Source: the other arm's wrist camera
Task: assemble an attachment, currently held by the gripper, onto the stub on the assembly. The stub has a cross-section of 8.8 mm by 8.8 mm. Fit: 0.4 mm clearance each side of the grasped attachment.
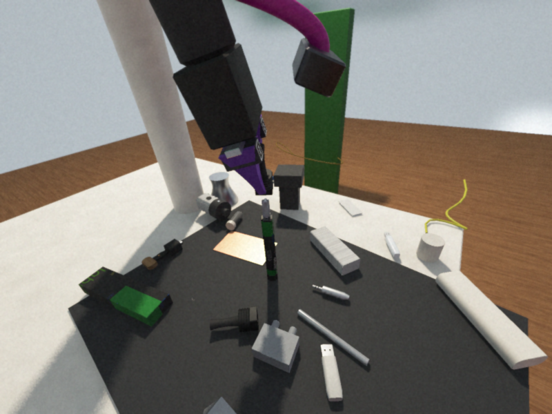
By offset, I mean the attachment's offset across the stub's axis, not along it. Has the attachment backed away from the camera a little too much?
Yes

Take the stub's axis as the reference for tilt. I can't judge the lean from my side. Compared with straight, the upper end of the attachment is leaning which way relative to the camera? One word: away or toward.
toward
